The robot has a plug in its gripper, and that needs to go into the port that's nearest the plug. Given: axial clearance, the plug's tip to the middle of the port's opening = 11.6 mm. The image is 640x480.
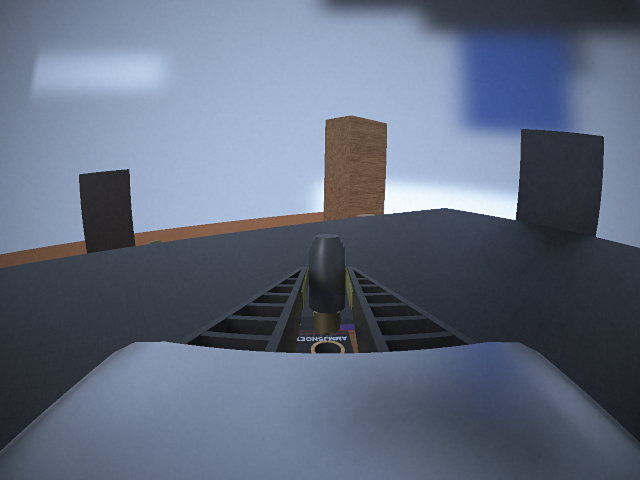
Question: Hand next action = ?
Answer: Tilt the plug's upper end 4 degrees toward the viewer, pivoting on its tip. Move the plug 0.8 mm to the right and 1.0 mm toward the viewer. Then slide it straight in.
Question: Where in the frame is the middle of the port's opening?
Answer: [327, 349]
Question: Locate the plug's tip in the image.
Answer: [327, 330]
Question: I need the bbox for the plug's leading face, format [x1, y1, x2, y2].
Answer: [317, 326, 336, 334]
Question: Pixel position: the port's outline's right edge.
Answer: [341, 349]
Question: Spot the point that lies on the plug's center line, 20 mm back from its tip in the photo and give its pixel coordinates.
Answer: [327, 295]
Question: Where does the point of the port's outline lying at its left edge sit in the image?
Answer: [314, 349]
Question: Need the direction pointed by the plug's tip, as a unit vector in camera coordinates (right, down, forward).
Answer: [0.01, 0.99, 0.16]
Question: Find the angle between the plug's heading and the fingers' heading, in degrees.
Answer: 90
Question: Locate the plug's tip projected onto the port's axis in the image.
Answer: [328, 331]
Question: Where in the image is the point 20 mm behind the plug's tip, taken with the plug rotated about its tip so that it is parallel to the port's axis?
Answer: [328, 296]
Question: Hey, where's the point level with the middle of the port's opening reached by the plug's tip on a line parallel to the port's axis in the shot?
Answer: [326, 348]
